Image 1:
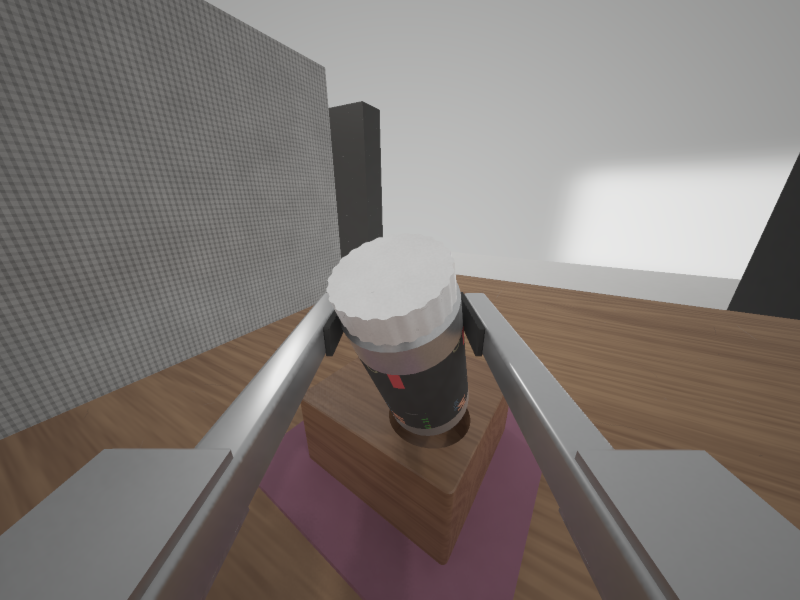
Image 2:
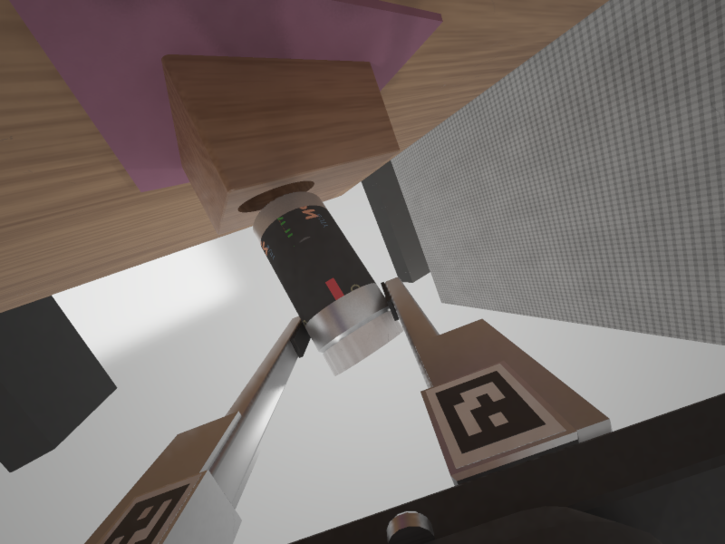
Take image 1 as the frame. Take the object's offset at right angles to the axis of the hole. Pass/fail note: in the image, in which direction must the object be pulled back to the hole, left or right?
Right

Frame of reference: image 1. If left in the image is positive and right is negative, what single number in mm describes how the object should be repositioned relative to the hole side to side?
-0.9 mm

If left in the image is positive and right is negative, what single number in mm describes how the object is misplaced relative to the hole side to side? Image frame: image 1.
+0.9 mm

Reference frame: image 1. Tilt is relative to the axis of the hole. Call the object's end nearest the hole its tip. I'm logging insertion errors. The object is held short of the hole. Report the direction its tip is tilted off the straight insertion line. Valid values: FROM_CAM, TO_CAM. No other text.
FROM_CAM

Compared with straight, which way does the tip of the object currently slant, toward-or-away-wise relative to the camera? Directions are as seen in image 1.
Away from the camera

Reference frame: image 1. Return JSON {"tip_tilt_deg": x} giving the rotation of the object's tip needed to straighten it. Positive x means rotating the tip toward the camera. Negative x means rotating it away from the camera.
{"tip_tilt_deg": 26}

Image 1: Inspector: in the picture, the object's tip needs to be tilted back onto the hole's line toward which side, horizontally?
Left

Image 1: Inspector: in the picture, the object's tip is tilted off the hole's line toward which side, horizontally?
Right

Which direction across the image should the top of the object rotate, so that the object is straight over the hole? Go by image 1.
Right
